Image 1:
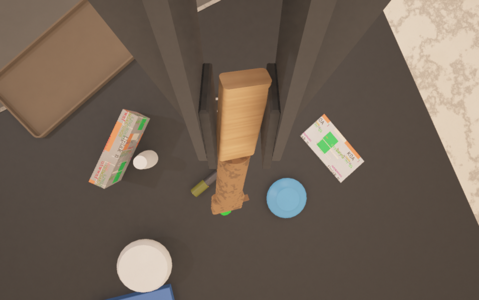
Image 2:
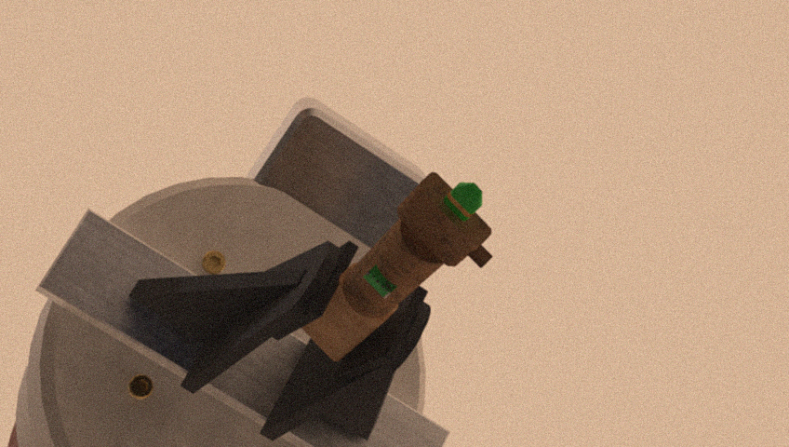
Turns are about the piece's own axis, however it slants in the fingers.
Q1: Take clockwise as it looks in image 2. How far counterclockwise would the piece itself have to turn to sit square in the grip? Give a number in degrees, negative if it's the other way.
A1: 17.0

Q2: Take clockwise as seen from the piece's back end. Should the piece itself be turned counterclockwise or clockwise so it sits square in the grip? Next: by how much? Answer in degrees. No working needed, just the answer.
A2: Clockwise, 17.0°

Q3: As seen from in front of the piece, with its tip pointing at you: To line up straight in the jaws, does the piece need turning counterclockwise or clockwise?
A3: Counterclockwise

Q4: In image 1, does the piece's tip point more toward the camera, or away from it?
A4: Away
